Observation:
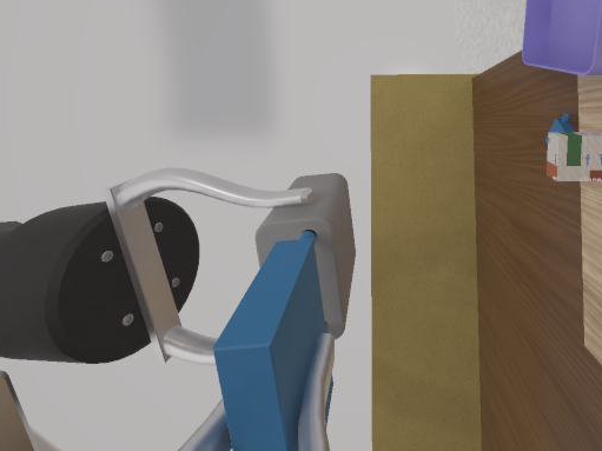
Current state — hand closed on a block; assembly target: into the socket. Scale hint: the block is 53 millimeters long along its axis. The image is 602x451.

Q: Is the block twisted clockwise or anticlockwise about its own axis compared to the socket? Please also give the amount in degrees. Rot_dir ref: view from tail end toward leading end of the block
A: 0 degrees
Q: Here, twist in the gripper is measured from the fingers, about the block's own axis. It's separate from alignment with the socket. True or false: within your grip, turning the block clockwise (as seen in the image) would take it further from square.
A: False
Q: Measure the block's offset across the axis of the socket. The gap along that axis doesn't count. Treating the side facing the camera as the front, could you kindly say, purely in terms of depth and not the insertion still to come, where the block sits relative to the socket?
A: In front of it
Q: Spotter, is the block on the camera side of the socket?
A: Yes
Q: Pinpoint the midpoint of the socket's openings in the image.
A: (315, 283)
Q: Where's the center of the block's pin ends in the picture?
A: (314, 285)
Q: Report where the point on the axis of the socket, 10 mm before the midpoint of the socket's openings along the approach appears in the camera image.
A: (309, 302)
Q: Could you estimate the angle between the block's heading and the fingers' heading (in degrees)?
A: 8
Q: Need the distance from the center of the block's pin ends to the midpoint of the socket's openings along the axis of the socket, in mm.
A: 5.4
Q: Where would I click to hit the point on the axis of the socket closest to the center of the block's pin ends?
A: (312, 293)
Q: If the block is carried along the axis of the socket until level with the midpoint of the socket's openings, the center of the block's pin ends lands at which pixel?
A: (317, 276)
